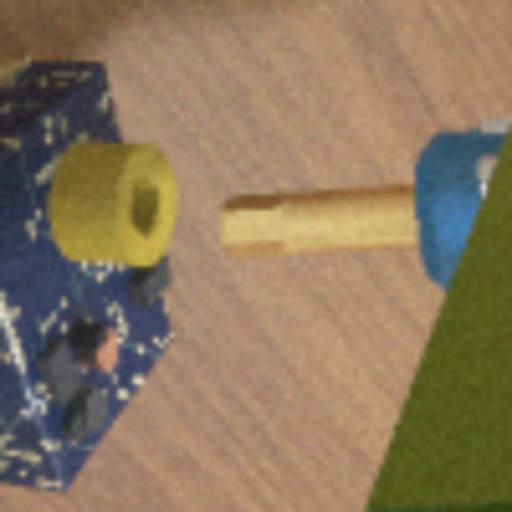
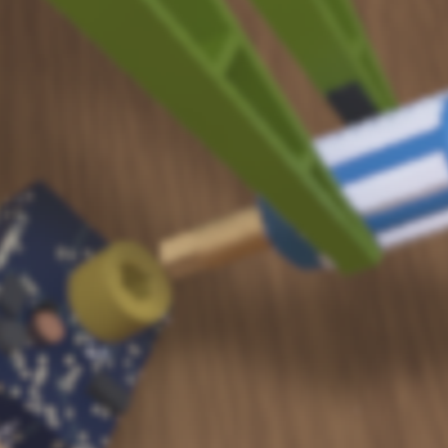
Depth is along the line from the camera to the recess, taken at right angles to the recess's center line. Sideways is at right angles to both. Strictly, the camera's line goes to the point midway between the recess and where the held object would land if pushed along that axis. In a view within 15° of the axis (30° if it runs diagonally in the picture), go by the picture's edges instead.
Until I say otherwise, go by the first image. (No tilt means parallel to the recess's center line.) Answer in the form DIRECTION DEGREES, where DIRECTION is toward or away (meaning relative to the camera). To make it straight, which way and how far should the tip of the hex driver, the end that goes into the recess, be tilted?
away 10
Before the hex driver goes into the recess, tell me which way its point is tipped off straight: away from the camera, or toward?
Toward
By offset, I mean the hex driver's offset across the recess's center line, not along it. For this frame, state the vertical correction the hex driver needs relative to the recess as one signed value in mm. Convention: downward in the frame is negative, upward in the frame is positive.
+3 mm
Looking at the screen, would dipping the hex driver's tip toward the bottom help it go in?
No
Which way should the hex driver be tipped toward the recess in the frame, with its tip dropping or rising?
rising
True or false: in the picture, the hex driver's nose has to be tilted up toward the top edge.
True
